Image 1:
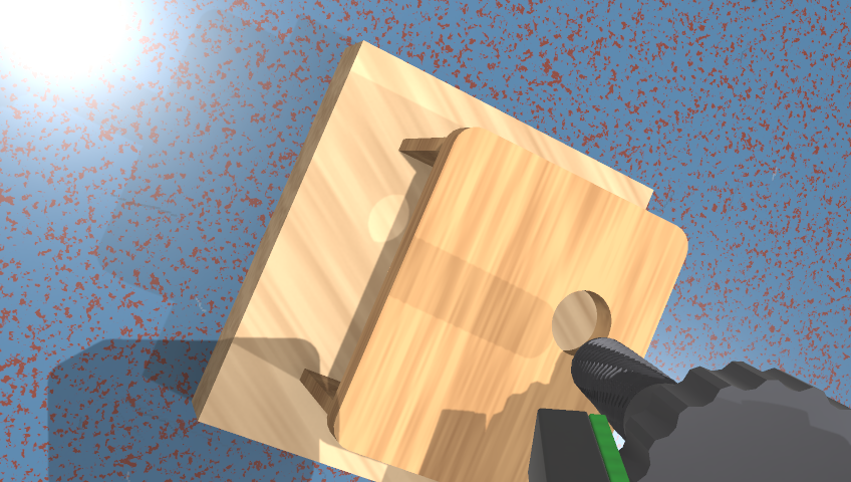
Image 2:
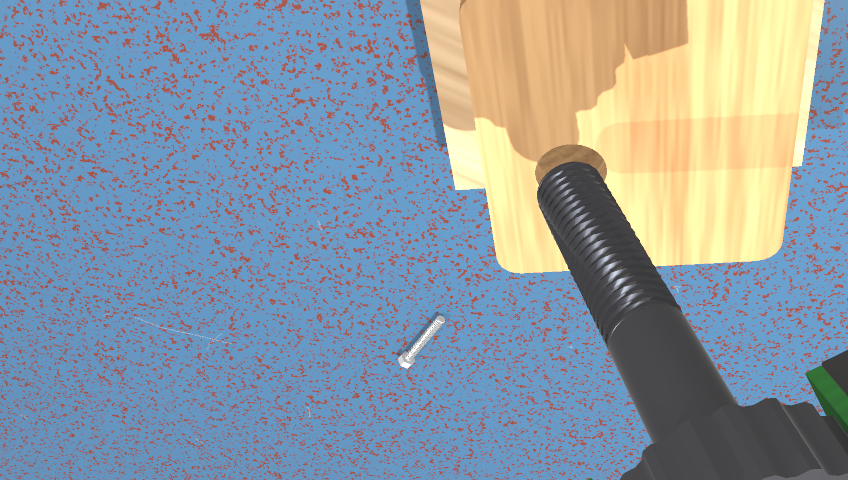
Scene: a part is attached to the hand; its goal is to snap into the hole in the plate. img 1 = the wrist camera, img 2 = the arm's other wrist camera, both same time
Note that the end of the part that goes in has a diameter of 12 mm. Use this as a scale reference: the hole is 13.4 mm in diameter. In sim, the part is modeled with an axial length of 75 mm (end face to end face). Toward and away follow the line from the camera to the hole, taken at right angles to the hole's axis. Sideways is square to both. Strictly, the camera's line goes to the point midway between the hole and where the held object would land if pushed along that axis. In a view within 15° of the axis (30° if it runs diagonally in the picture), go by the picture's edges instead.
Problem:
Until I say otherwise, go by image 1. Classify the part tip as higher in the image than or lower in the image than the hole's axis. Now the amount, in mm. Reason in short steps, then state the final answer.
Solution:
Leading end at (601, 367), hole at (581, 323)
Gap along the axis ≈ 12.4 mm
Pushed straight in, it lands at (570, 353)
Its miss has a component of 32.2 px toward the bottom of the picture
Scale that way ≈ 5.02 px/mm
Offset = 32.2 / 5.02 = 6.4 mm
Answer: Lower, 6.4 mm

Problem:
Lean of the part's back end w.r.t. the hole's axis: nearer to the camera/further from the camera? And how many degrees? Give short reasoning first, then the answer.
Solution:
If it were straight, the part would be seen about 32° from end-on
It's seen about 17° from end-on
Its back end leans 32 - 17 = 15° nearer to the camera, so its leading end points further from the camera
Answer: Nearer, 15°
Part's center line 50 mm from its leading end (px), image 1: (687, 445)
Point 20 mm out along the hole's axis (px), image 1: (635, 343)
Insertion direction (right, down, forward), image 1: [-0.32, -0.09, 0.94]
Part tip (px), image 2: (568, 189)
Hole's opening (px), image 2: (570, 172)
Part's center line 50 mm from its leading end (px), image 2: (678, 393)
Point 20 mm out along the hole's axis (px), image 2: (573, 246)
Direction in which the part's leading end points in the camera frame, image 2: [-0.16, -0.58, 0.80]
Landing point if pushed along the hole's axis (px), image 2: (567, 145)
